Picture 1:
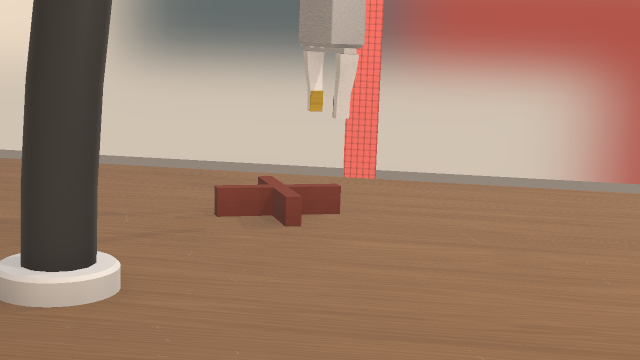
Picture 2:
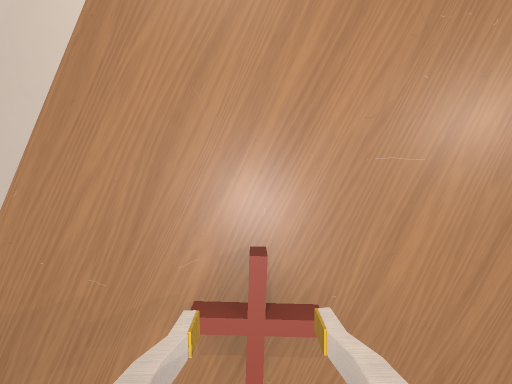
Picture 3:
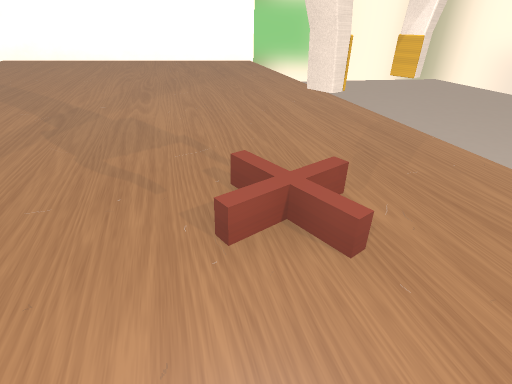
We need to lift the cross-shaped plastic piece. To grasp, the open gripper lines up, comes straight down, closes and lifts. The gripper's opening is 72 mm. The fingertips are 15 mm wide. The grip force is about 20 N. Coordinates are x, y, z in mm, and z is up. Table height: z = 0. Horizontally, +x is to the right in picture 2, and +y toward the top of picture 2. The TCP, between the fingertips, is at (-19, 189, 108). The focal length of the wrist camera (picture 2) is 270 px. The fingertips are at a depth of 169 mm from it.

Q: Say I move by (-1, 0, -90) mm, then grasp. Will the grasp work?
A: Yes

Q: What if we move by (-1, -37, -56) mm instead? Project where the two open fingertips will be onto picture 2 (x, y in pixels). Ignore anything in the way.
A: (212, 326) and (297, 324)

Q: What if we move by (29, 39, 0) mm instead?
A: (245, 260) and (362, 258)

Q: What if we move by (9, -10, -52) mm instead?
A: (223, 297) and (311, 296)

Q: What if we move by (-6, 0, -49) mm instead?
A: (204, 287) and (294, 285)
